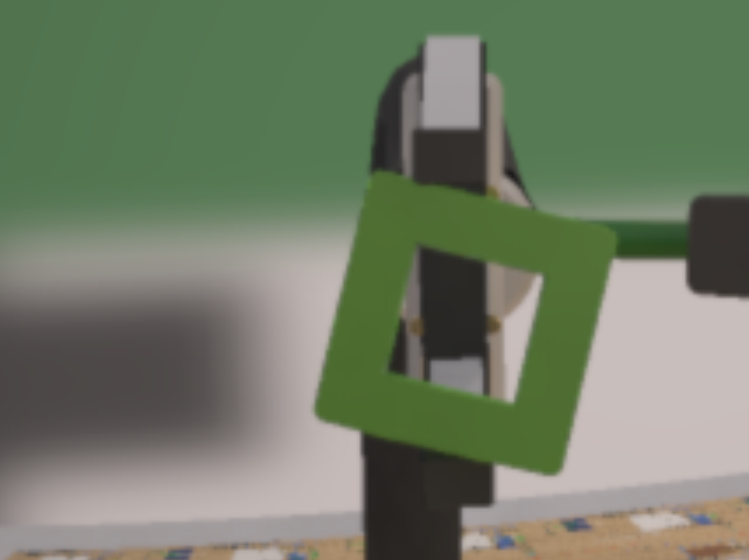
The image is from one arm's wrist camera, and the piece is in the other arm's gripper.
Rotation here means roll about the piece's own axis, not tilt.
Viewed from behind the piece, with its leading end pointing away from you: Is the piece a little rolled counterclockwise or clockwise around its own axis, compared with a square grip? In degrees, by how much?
counterclockwise, 15.0°
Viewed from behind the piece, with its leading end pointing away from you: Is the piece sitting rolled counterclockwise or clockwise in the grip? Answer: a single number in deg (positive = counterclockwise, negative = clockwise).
15.0
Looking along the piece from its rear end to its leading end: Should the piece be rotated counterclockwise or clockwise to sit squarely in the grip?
clockwise
